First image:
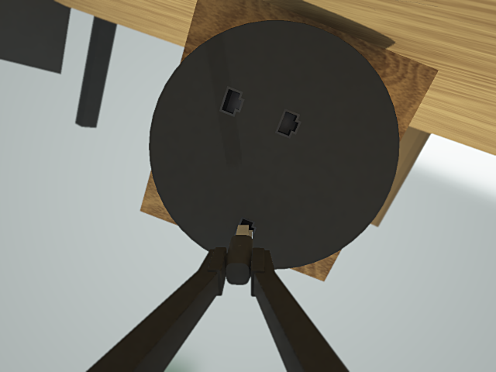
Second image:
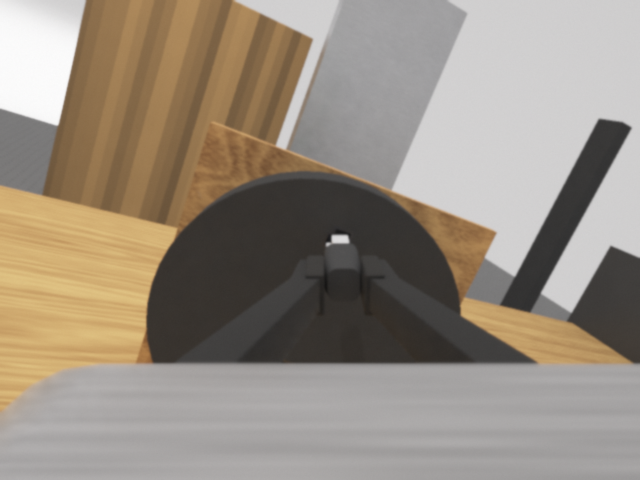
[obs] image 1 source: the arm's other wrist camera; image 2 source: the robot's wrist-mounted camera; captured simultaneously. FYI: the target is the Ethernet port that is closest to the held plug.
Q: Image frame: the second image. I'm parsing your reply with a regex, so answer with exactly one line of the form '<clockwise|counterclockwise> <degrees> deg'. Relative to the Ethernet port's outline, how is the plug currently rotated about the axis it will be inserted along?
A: counterclockwise 21.2 deg
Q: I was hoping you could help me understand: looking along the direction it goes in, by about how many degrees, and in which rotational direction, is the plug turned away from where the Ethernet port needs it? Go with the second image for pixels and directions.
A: 21.2° counterclockwise
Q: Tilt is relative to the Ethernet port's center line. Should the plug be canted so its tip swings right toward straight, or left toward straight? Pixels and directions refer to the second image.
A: Left
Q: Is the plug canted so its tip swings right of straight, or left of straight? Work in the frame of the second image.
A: Right
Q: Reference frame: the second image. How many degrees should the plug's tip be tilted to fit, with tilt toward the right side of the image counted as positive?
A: -1.9°
